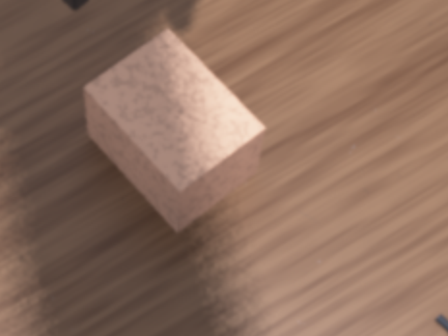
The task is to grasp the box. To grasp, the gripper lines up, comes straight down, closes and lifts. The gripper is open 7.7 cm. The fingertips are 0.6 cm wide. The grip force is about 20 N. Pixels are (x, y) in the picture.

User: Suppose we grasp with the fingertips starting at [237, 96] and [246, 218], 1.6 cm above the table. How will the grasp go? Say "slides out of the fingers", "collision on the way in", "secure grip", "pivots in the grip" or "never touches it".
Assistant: slides out of the fingers
